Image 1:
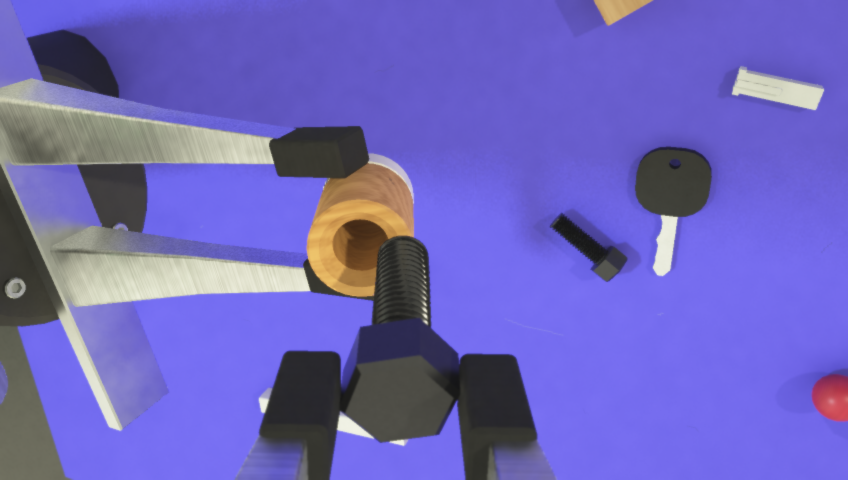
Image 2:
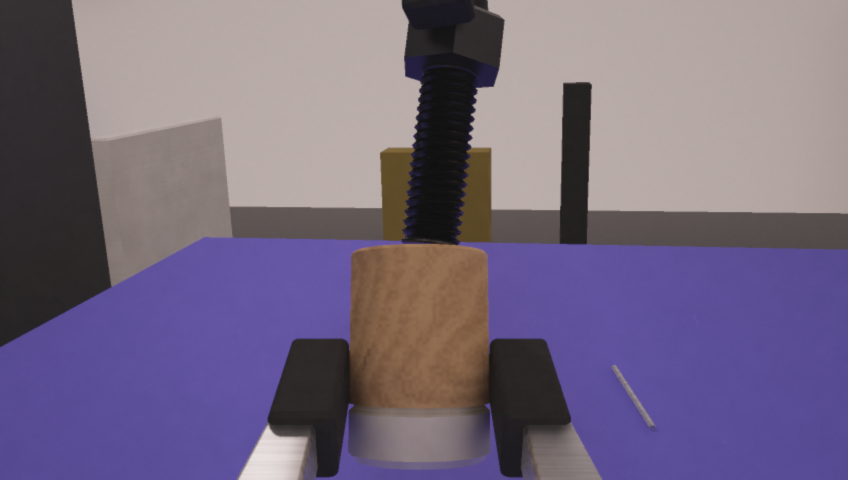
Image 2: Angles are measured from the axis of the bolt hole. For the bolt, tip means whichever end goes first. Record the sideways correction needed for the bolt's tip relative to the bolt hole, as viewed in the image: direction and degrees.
Right, 7°
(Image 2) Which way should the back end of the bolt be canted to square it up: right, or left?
It should be canted left.
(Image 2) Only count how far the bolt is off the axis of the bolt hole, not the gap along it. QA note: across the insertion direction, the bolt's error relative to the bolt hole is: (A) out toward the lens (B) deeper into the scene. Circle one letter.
B
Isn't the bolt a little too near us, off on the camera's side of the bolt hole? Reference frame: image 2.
No
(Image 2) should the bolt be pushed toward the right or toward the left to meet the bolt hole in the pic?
toward the left
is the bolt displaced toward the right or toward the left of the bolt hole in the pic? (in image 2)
toward the right
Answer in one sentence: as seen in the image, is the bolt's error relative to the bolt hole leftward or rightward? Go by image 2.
Its error is rightward.
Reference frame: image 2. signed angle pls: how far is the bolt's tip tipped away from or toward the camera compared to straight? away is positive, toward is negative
+2°
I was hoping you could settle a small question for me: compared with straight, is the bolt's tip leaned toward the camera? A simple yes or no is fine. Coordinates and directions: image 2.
No
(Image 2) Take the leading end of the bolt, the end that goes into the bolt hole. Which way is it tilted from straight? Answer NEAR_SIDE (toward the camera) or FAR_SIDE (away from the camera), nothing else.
FAR_SIDE
